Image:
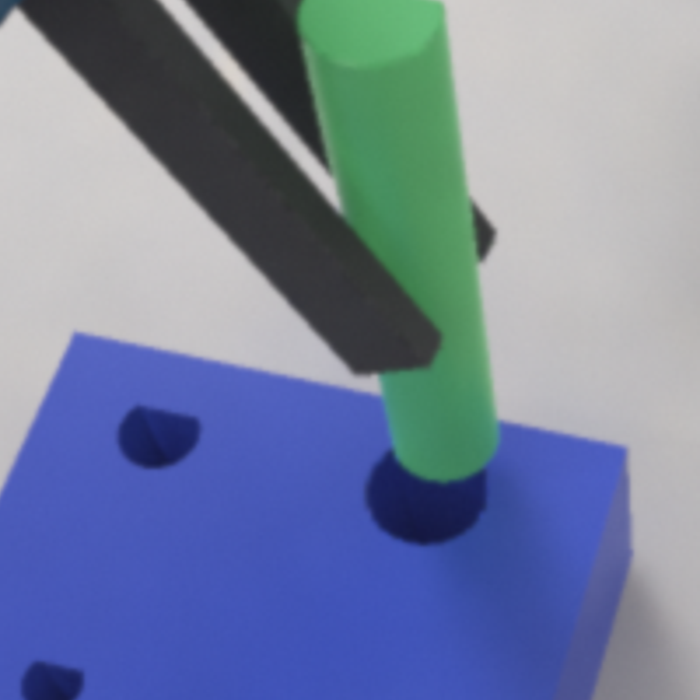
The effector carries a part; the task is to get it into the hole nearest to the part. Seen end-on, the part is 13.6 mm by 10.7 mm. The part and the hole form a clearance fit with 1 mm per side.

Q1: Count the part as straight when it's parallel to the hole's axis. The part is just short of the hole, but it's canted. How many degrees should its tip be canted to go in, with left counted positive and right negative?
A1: -2°
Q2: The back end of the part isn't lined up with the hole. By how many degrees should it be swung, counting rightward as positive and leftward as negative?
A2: -2°
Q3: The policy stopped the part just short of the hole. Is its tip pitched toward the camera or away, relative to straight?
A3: Its tip is pitched toward the camera.
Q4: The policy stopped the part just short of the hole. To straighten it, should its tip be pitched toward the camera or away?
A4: Its tip should be pitched away from the camera.
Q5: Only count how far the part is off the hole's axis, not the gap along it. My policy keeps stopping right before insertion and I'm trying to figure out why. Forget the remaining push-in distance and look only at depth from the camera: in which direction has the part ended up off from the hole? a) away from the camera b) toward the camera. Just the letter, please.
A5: a
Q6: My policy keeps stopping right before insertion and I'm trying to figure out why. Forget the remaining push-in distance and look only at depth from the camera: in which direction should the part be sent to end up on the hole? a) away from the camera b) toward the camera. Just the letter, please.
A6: b
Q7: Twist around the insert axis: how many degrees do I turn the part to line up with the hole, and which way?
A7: 5°, counterclockwise
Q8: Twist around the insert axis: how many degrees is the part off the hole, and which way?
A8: 5°, clockwise
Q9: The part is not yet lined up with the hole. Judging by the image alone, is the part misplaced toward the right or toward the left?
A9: Toward the right
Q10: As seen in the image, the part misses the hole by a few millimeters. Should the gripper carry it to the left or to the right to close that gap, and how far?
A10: To the left, 4.0 mm
